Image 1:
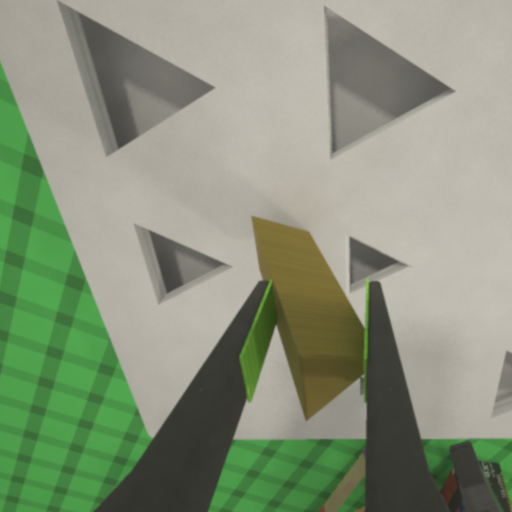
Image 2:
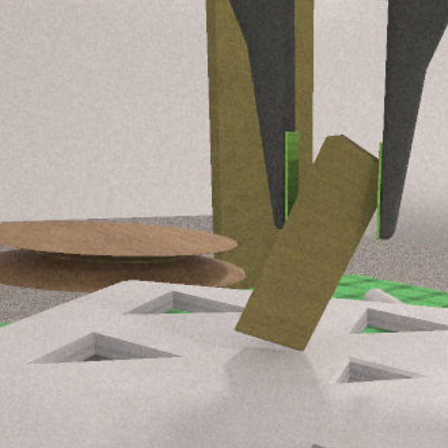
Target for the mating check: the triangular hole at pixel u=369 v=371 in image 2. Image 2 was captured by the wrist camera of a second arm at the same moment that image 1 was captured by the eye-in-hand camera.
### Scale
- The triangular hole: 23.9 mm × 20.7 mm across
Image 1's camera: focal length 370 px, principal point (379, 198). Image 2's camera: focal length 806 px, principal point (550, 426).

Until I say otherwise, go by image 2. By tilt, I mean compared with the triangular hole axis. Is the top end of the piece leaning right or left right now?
Right
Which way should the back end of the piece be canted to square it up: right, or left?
It should be canted left.
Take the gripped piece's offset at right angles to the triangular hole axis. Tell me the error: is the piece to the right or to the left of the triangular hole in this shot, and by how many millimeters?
To the left, 26 millimeters
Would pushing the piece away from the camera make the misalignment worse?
Yes
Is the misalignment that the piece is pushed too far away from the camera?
Yes
